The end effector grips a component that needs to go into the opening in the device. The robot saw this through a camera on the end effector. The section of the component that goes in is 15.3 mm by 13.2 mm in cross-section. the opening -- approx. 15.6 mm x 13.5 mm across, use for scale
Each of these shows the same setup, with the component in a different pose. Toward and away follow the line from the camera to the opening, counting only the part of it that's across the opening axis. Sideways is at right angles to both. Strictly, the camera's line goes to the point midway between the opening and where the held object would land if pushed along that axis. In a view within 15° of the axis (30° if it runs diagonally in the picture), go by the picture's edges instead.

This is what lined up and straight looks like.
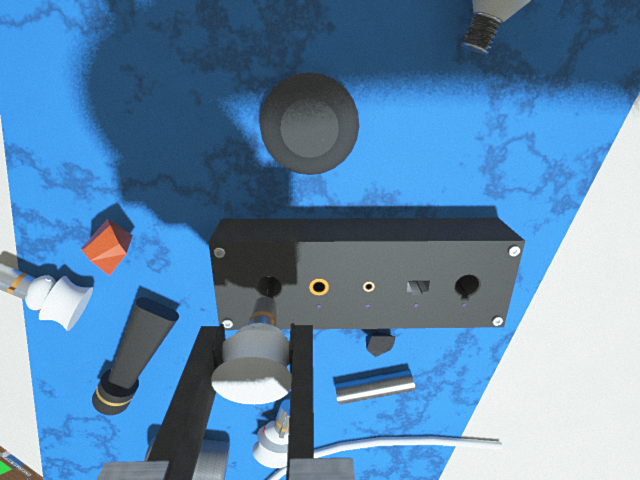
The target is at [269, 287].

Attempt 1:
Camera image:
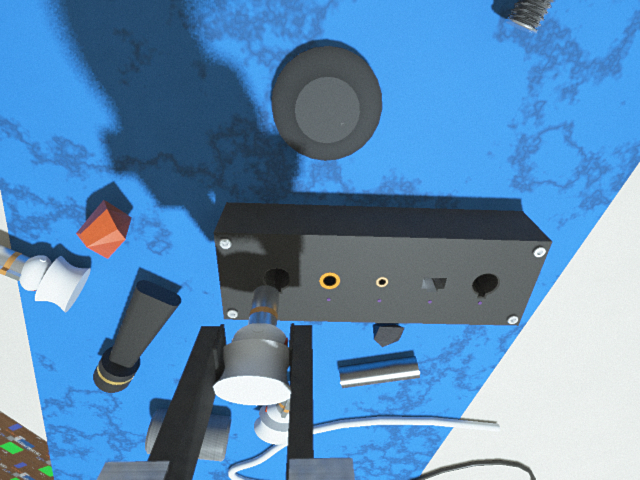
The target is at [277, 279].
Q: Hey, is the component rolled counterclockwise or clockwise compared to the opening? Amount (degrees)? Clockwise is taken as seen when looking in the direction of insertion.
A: counterclockwise, 1.8 degrees
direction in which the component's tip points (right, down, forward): [0.01, -0.68, 0.74]
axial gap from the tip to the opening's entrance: 12 mm

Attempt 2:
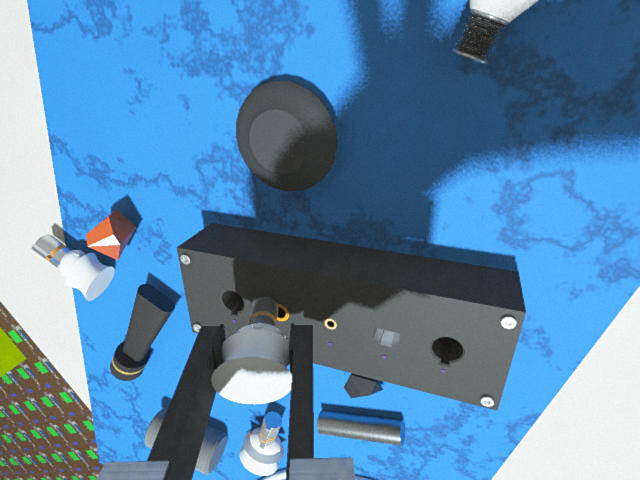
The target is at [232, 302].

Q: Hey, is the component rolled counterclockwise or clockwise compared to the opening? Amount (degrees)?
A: 0.0 degrees
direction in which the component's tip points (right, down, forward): [-0.02, -0.42, 0.91]
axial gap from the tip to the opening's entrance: 2 mm

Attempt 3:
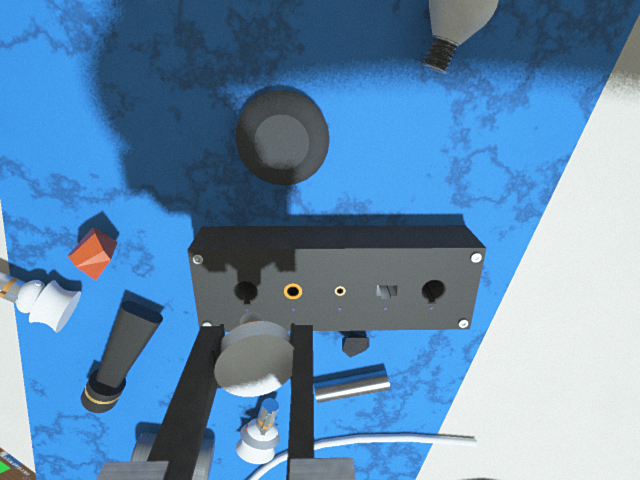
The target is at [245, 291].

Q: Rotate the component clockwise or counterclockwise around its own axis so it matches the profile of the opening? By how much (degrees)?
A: clockwise, 7.7 degrees
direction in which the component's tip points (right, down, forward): [-0.20, -0.12, 0.97]
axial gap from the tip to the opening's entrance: 31 mm

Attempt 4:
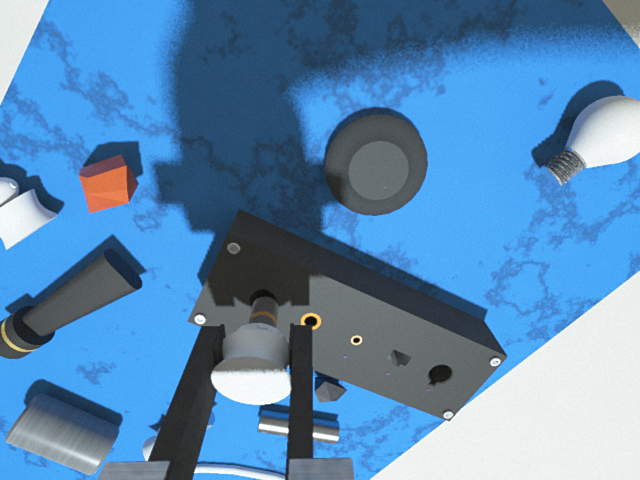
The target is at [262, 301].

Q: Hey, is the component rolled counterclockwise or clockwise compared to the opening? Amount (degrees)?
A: counterclockwise, 13.7 degrees
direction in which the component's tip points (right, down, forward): [-0.02, -0.42, 0.91]
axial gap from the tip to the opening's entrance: 2 mm

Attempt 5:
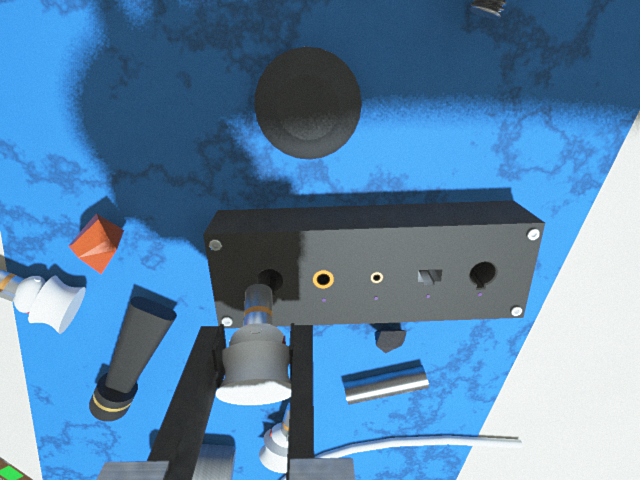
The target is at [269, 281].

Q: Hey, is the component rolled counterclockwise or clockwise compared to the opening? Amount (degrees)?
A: clockwise, 1.8 degrees
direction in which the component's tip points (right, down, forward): [-0.09, -0.72, 0.69]
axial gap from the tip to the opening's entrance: 9 mm

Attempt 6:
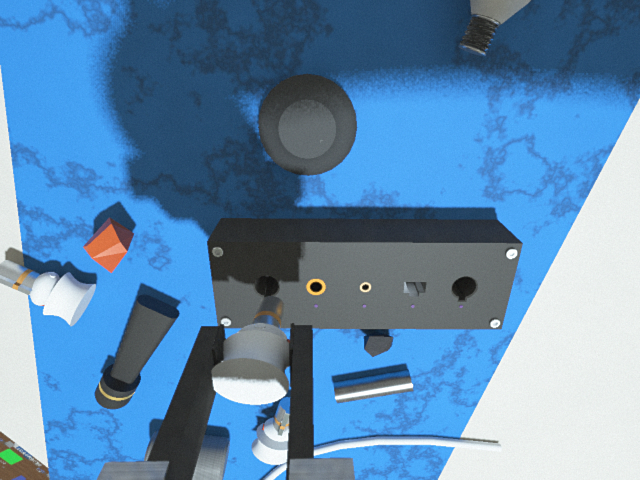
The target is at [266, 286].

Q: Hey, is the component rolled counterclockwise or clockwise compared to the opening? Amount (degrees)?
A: counterclockwise, 0.4 degrees
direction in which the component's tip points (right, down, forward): [0.07, -0.44, 0.89]
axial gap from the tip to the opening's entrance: 21 mm

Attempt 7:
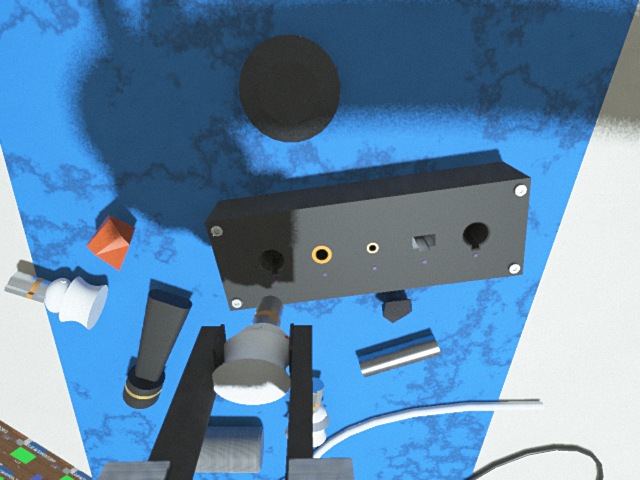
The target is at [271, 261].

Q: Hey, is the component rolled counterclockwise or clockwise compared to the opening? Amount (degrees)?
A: counterclockwise, 0.6 degrees
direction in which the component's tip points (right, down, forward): [0.05, -0.45, 0.89]
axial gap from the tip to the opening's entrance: 23 mm
